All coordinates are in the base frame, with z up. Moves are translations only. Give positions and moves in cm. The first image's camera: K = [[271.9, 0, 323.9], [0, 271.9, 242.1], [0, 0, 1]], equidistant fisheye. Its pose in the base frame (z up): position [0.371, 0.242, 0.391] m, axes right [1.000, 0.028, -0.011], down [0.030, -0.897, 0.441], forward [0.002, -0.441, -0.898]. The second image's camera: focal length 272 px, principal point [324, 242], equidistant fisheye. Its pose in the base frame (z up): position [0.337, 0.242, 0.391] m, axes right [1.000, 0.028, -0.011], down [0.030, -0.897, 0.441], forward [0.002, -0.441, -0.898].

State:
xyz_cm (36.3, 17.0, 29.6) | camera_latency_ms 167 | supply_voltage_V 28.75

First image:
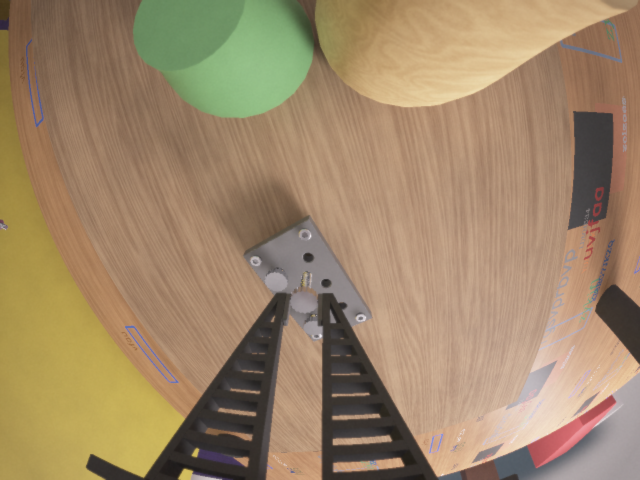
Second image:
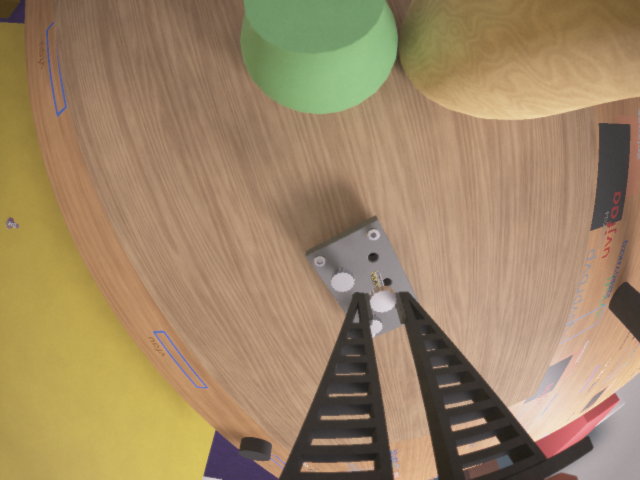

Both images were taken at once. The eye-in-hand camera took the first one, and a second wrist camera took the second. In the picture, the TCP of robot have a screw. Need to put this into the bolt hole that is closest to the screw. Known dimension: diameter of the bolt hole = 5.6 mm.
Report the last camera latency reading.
167 ms
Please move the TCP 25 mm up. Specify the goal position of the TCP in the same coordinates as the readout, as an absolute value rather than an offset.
(36.3, 17.0, 32.1)
